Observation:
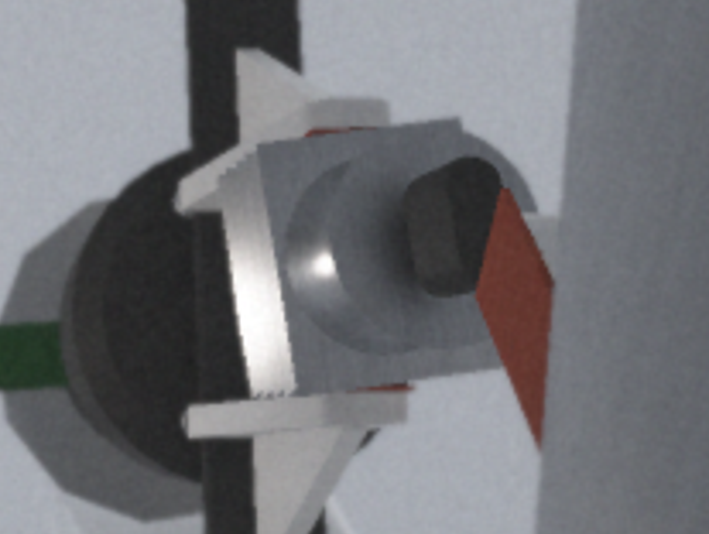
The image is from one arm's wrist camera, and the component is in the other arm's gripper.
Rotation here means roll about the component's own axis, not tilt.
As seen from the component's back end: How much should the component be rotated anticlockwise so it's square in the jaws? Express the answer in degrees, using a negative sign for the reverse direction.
7
